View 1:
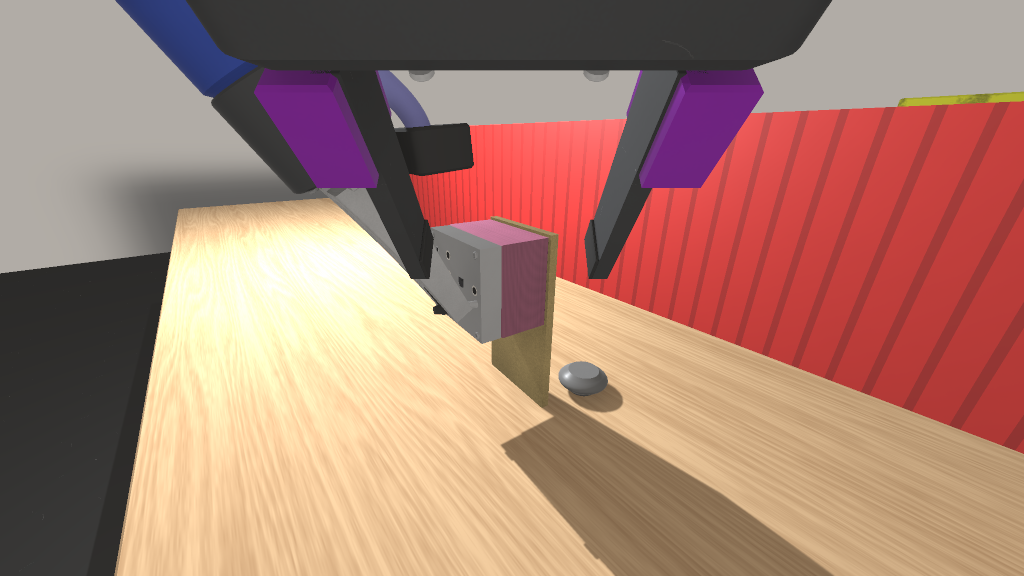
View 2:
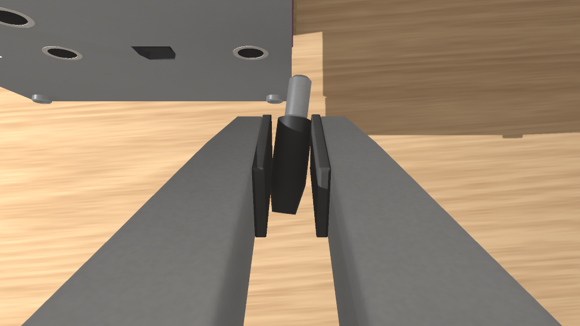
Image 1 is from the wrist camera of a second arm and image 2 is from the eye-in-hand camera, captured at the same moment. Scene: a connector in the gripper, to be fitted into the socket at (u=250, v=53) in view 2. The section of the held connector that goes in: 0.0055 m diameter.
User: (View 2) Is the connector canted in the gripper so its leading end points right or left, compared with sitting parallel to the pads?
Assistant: Right

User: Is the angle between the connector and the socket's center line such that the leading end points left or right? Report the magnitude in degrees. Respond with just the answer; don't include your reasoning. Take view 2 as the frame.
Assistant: 7° right

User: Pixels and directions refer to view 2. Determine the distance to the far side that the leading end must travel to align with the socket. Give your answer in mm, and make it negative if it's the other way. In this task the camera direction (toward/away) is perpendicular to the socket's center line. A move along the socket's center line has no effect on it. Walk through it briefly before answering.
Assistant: View 2: leading end at [300, 77], socket at [250, 53]
View 1: leading end at [477, 303], socket at [474, 290]
Let g be the gap along the axis, d the offset away from view 2's camera, and s the offset to the right in view 2
s ≈ 12.0 mm
In view 2 it looks 5.3 mm out along the axis: 0.93 g + 0.37 d - 0.03 s = 5.3
In view 1 it looks 10.0 mm across the axis (down is positive): 0.89 d + 0.45 s = 10.0
Solving: g = 4.0 mm, d = 5.2 mm
Answer: -5.2

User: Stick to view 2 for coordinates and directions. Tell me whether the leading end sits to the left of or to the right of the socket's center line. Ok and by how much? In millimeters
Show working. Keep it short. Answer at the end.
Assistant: Leading end at [300, 77], socket at [250, 53]
Gap along the axis ≈ 4.0 mm
Pushed straight in, it lands at [300, 61]
Its miss has a component of 50.0 px right
Scale that way ≈ 4.18 px/mm
Offset = 50.0 / 4.18 = 12.0 mm
Answer: 12.0 mm right

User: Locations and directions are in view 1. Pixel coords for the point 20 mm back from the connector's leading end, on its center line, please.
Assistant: [452, 307]

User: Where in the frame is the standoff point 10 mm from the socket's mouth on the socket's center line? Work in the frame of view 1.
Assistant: [462, 293]

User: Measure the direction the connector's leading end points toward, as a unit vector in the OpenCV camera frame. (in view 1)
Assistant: [0.89, -0.13, 0.44]

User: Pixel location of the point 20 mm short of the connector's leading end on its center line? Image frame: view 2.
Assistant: [290, 157]

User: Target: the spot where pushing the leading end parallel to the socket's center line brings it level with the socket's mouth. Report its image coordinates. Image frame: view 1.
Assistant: [482, 302]
